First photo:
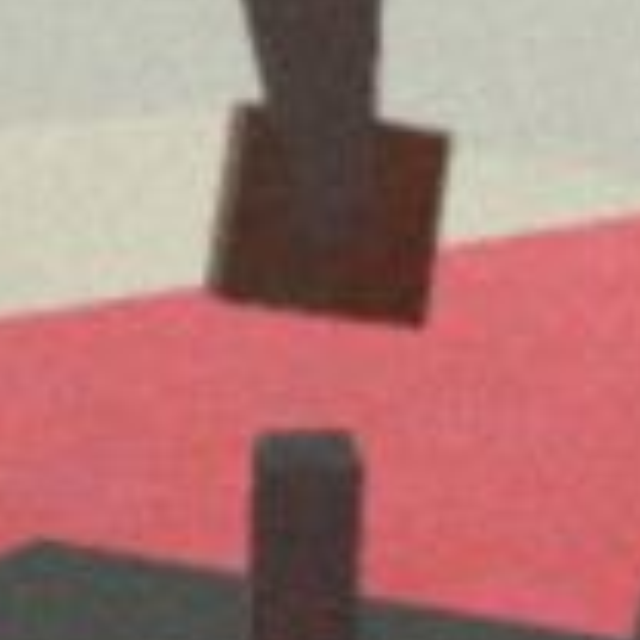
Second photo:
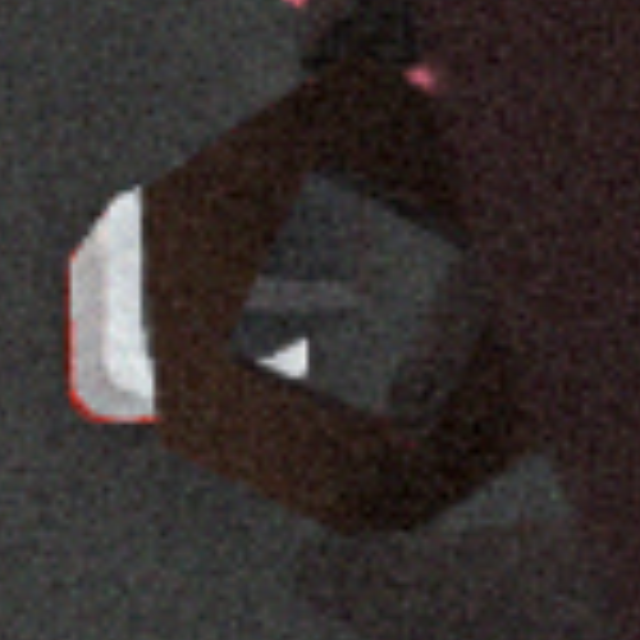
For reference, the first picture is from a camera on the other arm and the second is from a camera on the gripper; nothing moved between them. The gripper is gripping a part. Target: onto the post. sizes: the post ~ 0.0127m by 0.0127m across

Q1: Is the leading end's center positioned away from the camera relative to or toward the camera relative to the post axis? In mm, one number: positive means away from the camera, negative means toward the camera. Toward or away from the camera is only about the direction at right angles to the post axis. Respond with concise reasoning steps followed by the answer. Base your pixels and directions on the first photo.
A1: The first photo: leading end at [312, 313], post at [309, 438]
The second photo: leading end at [332, 290], post at [296, 222]
Let g be the gap along the axis, d the offset away from the first photo's camera, and s the offset to the right in the first photo
s ≈ -0.4 mm
In the first photo it looks 15.1 mm out along the axis: 0.97 g + 0.25 d = 15.1
In the second photo it looks 5.2 mm across the axis (down is positive): 0.73 d - 0.69 s = 5.2
Solving: g = 13.8 mm, d = 6.7 mm
Answer: 6.7

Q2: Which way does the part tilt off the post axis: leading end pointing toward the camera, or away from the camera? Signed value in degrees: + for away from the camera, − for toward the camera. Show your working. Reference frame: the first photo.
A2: If it were straight, the part would be seen about 78° from end-on
It's seen about 88° from end-on
Its back end leans 88 - 78 = 10° away from the camera, so its leading end points toward the camera
Answer: -10

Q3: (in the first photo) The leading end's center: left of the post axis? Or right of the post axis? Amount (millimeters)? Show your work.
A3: Leading end at [312, 313], post at [309, 438]
Gap along the axis ≈ 13.9 mm
Pushed straight on, it lands at [306, 424]
Its miss has a component of 3.2 px left
Scale that way ≈ 8.19 px/mm
Offset = 3.2 / 8.19 = 0.4 mm
Answer: Left, 0.4 mm

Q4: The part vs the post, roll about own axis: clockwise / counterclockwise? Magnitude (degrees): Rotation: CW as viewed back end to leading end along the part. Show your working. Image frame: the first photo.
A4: Across its leading end, its midline runs from [208, 297] to [418, 329]
Matched to the post, that would run from [200, 297] to [422, 328]
So it's rolled about 27° clockwise
Answer: Clockwise, 27°

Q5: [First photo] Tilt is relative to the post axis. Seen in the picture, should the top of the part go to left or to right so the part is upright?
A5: left

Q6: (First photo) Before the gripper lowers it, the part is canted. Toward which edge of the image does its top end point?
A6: Right
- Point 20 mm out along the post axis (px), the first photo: [317, 273]
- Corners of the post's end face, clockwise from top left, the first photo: [263, 426], [348, 427], [357, 449], [269, 449]
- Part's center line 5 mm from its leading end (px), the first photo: [318, 272]
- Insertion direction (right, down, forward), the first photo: [-0.06, 0.99, 0.08]
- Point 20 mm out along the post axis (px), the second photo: [353, 177]
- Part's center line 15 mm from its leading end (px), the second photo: [353, 299]
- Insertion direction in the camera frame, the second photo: [-0.23, 0.00, 0.97]
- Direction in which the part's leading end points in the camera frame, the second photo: [-0.12, -0.17, 0.98]
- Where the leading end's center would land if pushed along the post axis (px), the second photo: [294, 312]
